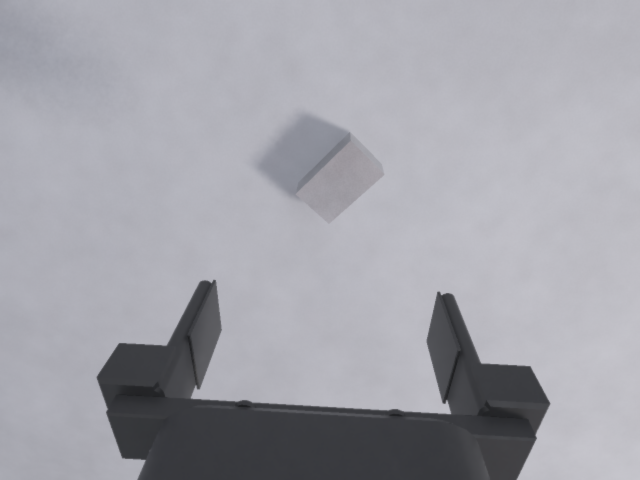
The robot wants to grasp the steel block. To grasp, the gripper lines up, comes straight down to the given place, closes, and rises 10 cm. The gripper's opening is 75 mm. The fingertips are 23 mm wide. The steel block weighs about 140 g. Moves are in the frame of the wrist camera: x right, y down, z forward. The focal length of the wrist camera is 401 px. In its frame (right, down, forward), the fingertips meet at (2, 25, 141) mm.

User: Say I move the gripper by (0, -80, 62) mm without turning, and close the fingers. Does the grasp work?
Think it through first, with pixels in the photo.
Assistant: Open fingertips: (250, 128) and (397, 134)
Their height above the table: 10 mm
Way in: clear.
The fingers overlap it by 7 mm from their tips.
They only catch its edge, so the first finger pushes it aside.
Answer: No

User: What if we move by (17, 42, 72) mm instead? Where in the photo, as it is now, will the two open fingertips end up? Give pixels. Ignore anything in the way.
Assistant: (284, 361) and (425, 370)

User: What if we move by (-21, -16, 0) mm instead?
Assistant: (161, 260) and (372, 271)
